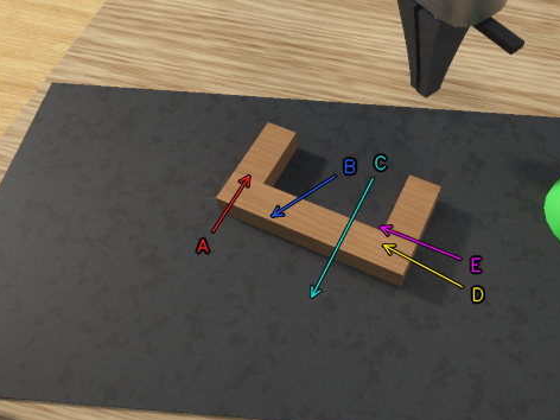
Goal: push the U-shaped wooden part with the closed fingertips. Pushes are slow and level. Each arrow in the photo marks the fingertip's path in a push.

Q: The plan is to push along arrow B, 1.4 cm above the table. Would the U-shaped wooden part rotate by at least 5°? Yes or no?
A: Yes
